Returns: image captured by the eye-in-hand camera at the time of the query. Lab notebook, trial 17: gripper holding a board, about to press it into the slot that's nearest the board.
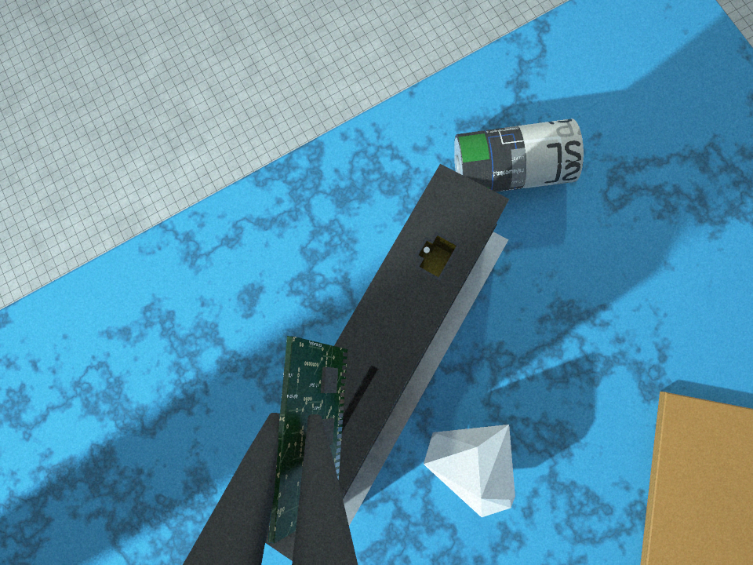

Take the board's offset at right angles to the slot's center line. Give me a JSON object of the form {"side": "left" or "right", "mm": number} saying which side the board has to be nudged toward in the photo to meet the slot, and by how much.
{"side": "left", "mm": 2.2}

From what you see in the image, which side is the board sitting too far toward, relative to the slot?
The right

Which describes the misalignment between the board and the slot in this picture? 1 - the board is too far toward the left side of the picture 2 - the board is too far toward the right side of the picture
2

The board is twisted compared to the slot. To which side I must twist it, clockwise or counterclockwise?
Clockwise

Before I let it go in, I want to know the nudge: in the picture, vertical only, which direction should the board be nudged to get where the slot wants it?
Down

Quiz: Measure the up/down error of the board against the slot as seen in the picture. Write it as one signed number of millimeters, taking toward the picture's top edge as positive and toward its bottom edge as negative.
+2.8 mm

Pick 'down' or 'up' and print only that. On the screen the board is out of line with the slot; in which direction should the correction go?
down

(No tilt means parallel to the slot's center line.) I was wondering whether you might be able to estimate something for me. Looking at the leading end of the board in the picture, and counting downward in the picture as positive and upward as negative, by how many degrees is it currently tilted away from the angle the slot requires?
+2.8°

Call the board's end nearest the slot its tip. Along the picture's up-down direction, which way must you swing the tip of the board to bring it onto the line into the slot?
Upward

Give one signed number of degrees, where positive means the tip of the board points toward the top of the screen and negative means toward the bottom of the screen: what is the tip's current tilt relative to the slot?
-2.8

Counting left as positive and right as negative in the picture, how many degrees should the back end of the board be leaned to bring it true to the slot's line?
-11.5°
